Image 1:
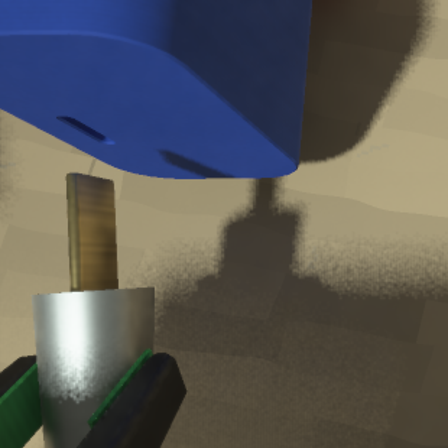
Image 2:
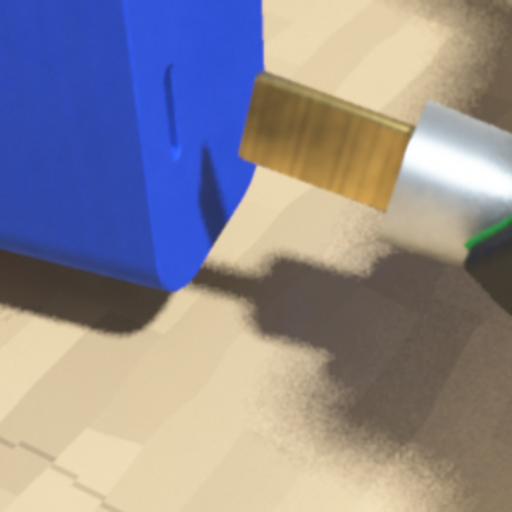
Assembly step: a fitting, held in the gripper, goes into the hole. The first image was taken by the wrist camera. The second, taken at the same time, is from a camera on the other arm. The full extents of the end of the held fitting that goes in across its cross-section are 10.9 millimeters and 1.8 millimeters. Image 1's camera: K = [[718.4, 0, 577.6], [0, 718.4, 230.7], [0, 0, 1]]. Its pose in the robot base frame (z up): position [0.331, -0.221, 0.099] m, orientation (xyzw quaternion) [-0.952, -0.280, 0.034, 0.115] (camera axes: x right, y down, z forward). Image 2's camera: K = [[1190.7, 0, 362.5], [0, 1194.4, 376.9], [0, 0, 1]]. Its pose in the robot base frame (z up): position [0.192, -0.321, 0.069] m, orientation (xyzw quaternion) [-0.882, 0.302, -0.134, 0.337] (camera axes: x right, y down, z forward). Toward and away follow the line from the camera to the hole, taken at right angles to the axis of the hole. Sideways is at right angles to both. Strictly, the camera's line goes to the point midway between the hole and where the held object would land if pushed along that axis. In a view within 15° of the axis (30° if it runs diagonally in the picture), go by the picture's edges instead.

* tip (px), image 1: (91, 177)
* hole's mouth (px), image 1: (87, 130)
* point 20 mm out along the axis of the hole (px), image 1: (67, 256)
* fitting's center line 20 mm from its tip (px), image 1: (96, 308)
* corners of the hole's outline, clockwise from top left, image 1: (55, 117), (69, 116), (115, 143), (103, 143)
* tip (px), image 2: (248, 114)
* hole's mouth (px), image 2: (173, 114)
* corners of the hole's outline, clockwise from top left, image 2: (172, 64), (181, 151), (173, 162), (164, 74)
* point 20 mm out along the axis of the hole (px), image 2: (351, 154)
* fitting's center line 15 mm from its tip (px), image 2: (381, 163)
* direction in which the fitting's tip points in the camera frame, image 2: [-0.94, -0.34, 0.00]
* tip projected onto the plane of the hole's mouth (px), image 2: (180, 99)
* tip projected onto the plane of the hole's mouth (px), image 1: (98, 129)

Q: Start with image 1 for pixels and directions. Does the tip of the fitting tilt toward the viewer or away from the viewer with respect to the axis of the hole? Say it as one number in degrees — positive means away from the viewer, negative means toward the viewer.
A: -7.9

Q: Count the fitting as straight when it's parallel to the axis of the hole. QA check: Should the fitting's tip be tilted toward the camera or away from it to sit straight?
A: The tip should be tilted 7.9° away from the camera.

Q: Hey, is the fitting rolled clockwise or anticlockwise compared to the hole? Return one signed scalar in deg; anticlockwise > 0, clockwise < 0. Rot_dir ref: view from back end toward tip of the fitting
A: -5.9

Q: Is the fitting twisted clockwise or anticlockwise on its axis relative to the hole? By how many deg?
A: 5.9° clockwise

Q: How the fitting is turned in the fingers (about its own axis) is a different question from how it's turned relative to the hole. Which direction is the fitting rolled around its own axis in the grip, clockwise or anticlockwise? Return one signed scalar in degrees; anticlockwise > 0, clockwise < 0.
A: -6.2

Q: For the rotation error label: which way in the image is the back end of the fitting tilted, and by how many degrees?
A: Right, 9.1°

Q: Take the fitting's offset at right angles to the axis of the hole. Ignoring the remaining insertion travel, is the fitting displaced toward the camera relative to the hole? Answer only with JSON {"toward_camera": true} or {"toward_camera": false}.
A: {"toward_camera": true}

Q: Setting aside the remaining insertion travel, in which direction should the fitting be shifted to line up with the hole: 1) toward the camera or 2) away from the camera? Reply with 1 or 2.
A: 2

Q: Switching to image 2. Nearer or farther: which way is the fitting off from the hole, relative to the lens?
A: Farther

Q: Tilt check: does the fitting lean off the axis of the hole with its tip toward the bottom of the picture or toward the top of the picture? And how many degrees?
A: 7.4° up

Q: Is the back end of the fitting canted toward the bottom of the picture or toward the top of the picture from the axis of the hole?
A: down
